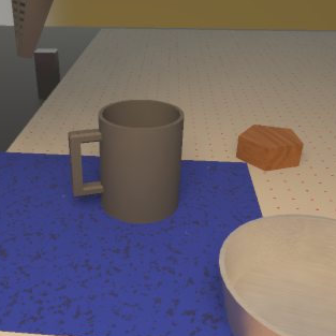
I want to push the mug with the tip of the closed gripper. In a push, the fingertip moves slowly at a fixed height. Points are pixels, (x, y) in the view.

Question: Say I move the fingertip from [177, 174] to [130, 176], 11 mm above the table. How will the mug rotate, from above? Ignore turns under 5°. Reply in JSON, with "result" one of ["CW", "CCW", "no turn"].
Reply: {"result": "CCW"}
